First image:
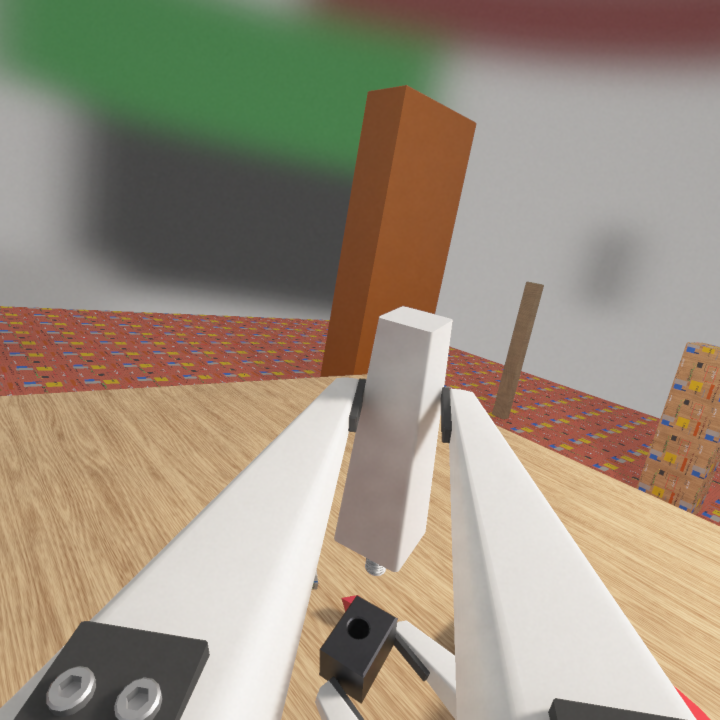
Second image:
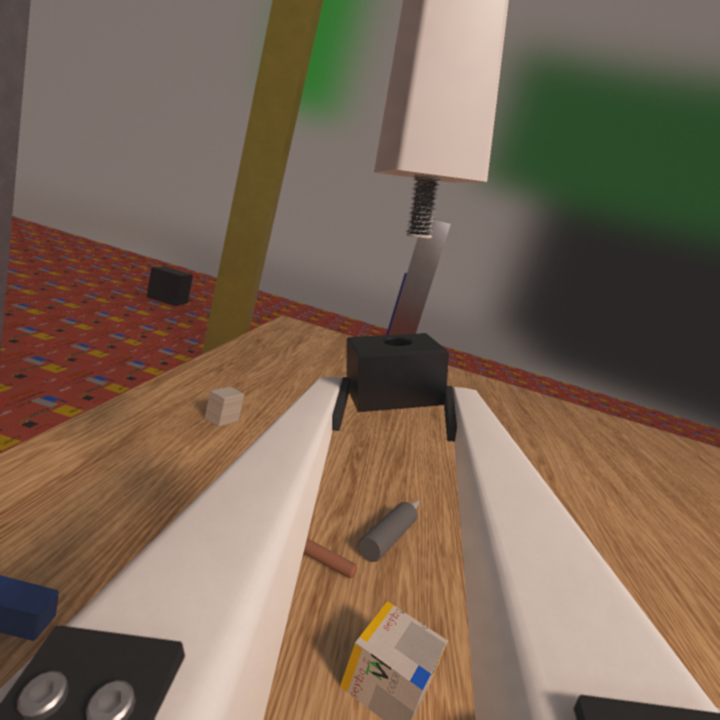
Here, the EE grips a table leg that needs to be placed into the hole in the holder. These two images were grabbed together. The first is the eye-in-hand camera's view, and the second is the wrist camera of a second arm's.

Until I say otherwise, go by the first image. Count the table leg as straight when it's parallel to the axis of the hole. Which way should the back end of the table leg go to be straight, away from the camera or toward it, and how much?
Toward the camera, 5 degrees.
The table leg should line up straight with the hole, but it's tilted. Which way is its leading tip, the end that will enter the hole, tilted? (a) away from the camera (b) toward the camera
b
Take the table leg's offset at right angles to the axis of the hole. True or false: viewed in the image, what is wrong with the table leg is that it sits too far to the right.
True
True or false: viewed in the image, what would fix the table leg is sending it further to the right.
False
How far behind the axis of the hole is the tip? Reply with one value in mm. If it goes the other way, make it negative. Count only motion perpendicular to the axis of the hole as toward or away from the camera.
3
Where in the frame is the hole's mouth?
[358, 627]
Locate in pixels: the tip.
[375, 568]
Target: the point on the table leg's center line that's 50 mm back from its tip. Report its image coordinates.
[393, 456]
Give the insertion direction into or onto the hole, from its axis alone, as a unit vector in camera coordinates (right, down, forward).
[-0.05, 0.89, 0.46]
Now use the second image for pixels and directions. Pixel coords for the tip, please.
[418, 236]
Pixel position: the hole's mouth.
[397, 341]
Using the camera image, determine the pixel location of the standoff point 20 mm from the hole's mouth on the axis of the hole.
[399, 278]
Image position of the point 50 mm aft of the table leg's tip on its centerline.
[447, 37]
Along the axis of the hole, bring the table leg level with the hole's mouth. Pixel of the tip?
[413, 343]
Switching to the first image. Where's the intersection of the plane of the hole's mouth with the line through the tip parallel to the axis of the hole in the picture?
[370, 622]
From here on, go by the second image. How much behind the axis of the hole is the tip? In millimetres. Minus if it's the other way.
-2
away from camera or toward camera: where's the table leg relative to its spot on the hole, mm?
toward camera, 2 mm
